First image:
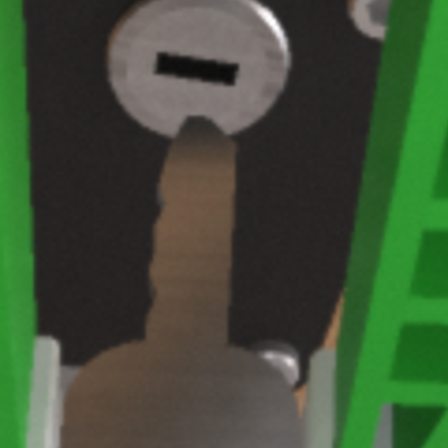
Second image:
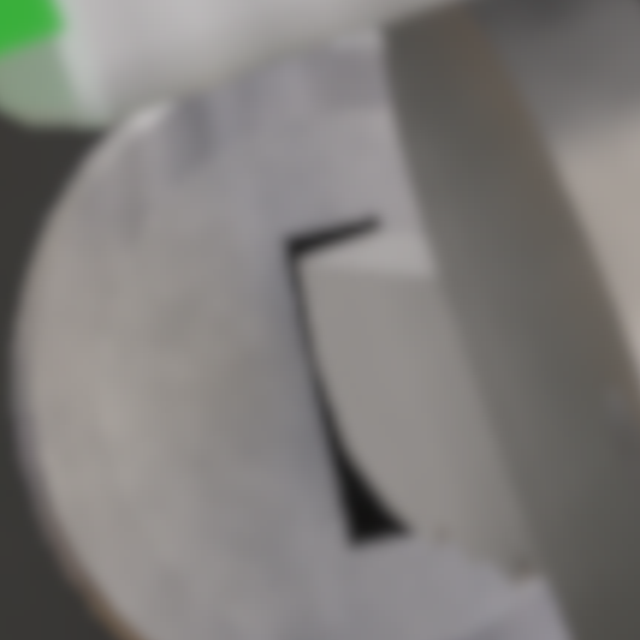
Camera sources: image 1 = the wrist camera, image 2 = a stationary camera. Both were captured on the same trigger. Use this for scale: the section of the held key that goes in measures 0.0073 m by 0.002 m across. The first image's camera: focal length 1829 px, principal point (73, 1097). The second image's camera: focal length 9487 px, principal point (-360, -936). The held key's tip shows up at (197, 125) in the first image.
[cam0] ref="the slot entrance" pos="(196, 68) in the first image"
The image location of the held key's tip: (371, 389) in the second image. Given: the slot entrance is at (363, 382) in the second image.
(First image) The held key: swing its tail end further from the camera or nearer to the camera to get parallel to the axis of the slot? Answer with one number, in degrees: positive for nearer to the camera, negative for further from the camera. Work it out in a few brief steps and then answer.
Tip at (197, 125)
30 mm back along its center line: (182, 393)
If it were straight, that would be at (182, 393)
The difference has a component of 0.0 px further from the camera
At about 7.79 px/mm, that's 0.0 / 7.79 = 0.0 mm
Its tail end leans asin(0.0 / 30) = 0° that way
Final answer: 0
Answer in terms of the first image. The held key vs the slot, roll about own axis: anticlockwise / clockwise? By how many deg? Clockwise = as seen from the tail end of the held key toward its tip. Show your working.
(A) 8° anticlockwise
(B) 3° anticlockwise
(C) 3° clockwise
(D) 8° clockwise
Across its tip, its midline runs from (185, 124) to (209, 125)
Matched to the slot, that would run from (186, 123) to (209, 127)
So it's rolled about 8° anticlockwise
Final answer: A
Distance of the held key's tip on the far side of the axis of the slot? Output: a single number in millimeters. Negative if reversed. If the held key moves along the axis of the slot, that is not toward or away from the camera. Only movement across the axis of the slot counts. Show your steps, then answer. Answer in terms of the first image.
Tip at (197, 125), slot at (196, 68)
Gap along the axis ≈ 7.9 mm
Pushed straight in, it lands at (201, 60)
Its miss has a component of 9.0 px nearer to the camera
Scale that way ≈ 9.05 px/mm
Offset = 9.0 / 9.05 = 1.0 mm
Final answer: -1.0
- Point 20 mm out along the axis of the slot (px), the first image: (186, 238)
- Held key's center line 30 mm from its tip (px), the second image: (602, 435)
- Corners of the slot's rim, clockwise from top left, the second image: (280, 236), (379, 215), (446, 528), (348, 550)
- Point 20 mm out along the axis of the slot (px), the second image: (504, 409)
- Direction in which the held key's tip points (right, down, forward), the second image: [-0.08, 0.11, 0.99]
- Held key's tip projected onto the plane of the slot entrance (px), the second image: (320, 379)
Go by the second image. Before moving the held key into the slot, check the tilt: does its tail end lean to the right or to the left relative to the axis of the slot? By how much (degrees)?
0°
